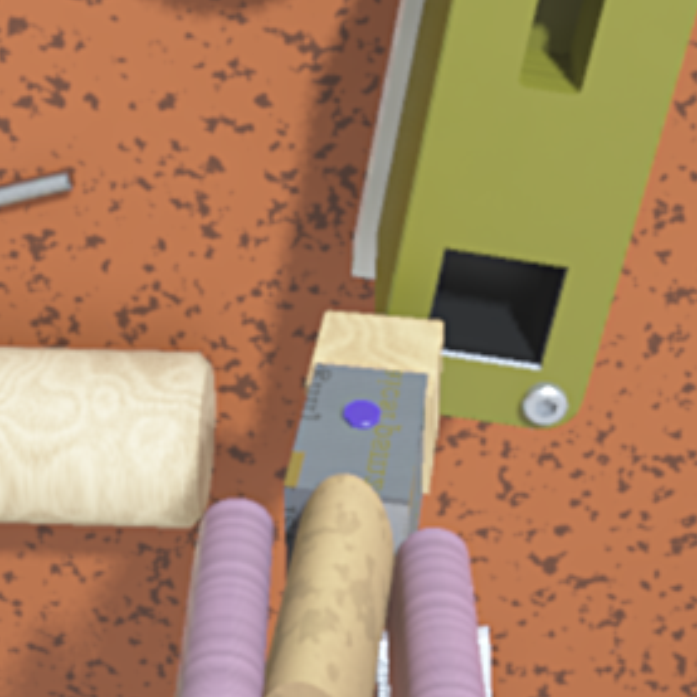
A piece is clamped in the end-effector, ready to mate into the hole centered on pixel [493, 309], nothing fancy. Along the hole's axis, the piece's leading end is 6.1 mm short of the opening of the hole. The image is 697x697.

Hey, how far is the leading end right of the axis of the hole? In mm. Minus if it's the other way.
-15.2
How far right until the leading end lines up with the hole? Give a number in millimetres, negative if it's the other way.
+15.2
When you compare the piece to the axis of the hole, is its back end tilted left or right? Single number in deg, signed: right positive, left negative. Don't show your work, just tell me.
-7
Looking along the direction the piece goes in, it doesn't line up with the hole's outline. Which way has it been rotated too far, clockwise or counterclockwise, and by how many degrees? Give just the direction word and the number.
counterclockwise 9
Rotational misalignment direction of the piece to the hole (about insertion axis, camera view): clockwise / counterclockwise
counterclockwise
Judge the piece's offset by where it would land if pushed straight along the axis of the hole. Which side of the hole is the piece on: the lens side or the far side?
the far side
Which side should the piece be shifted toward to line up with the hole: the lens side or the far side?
the lens side
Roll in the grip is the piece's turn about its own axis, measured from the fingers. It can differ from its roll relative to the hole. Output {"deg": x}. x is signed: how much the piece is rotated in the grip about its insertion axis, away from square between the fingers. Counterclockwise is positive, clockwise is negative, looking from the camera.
{"deg": 11}
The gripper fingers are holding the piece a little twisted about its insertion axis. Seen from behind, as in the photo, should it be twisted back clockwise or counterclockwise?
Clockwise
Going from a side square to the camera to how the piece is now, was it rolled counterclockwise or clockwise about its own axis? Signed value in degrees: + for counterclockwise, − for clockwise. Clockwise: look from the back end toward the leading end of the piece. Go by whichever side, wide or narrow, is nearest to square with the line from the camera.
+8
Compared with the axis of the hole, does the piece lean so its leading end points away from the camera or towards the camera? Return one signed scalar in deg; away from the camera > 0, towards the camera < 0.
-2
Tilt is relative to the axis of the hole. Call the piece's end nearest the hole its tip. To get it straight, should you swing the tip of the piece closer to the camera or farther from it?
farther
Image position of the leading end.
(383, 361)
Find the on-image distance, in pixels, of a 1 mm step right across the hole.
7.3
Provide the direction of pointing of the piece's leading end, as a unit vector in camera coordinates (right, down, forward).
[0.14, -0.45, 0.88]
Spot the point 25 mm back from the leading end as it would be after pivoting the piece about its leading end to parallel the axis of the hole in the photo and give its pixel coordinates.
(382, 486)
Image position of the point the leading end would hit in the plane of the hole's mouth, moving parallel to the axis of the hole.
(384, 334)
